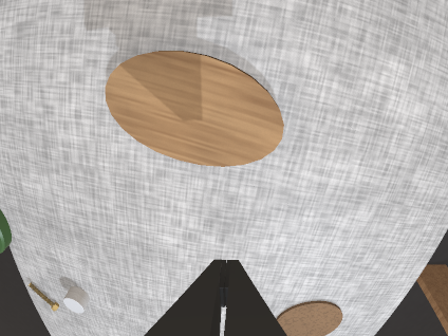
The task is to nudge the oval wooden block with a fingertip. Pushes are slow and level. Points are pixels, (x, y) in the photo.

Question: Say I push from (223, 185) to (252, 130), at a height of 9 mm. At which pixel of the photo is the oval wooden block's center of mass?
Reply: (192, 108)

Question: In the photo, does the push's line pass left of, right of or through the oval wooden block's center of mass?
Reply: Right of it

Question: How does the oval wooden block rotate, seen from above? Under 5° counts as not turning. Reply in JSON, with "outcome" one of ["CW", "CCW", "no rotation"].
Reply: {"outcome": "CCW"}
